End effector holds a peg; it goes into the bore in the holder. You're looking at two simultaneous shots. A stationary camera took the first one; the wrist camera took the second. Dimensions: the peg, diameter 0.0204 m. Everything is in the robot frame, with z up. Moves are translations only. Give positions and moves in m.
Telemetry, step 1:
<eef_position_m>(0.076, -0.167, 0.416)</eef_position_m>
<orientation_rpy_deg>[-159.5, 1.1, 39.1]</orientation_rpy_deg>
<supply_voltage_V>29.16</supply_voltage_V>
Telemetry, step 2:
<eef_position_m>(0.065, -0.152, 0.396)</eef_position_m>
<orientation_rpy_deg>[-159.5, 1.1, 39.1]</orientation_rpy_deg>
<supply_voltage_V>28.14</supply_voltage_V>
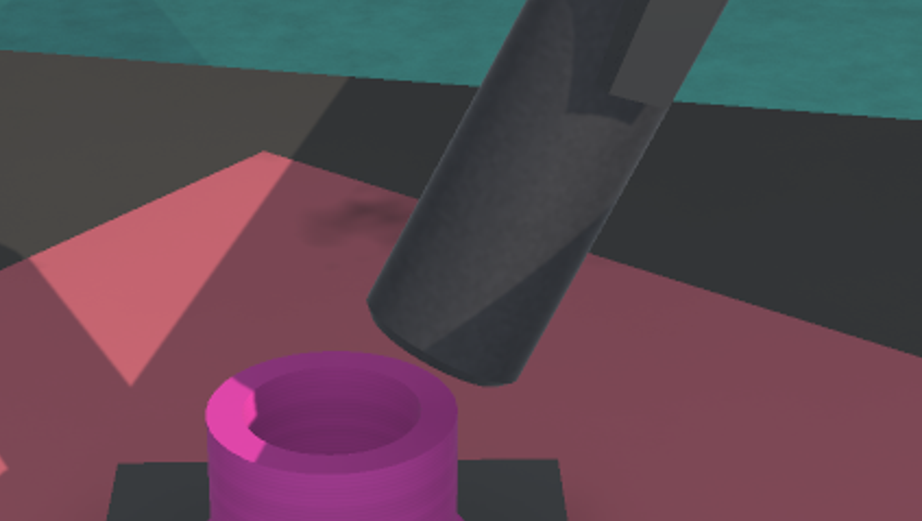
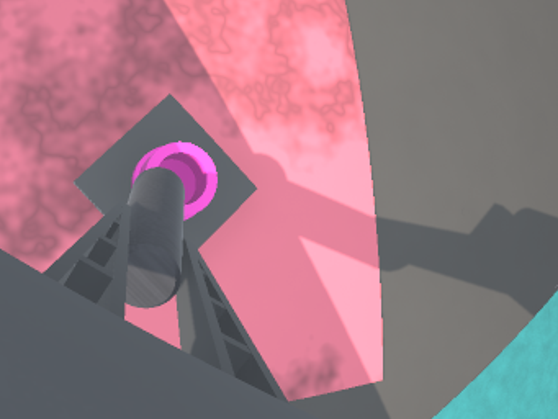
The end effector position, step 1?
(0.076, -0.167, 0.416)
